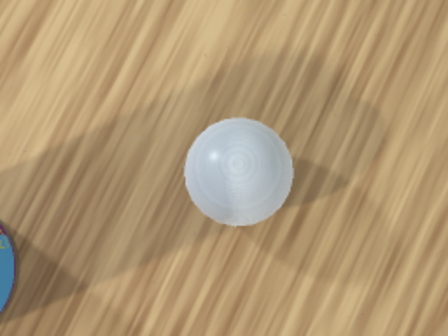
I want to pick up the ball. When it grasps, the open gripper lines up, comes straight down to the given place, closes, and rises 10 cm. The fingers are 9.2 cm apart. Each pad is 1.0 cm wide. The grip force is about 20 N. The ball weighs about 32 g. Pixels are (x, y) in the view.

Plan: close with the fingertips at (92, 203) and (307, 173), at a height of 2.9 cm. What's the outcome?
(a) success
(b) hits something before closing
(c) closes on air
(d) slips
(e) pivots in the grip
a
